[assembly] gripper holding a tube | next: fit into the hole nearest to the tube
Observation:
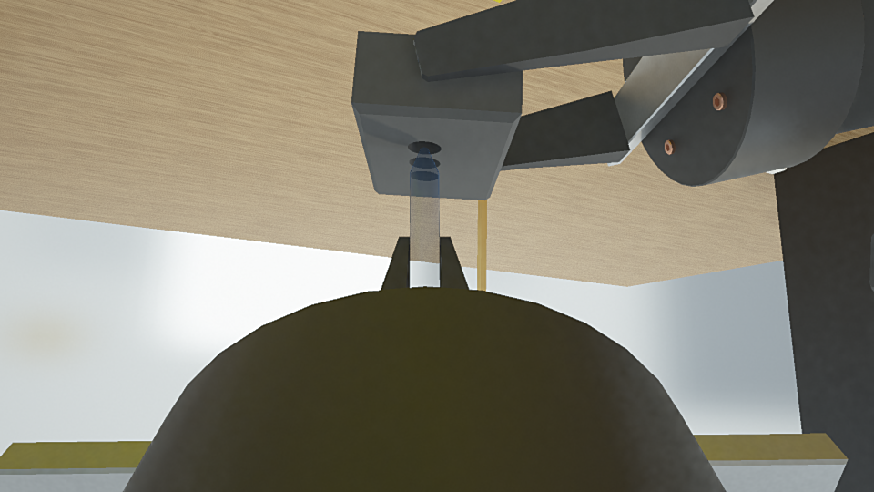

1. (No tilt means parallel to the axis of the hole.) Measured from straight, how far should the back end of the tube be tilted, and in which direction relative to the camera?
3°, away from the camera

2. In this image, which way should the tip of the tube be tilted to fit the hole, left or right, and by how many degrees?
Right, 4 degrees

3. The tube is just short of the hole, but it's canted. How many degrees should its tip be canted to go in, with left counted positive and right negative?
-4°

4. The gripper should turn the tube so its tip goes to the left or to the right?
So the tip goes to the right.
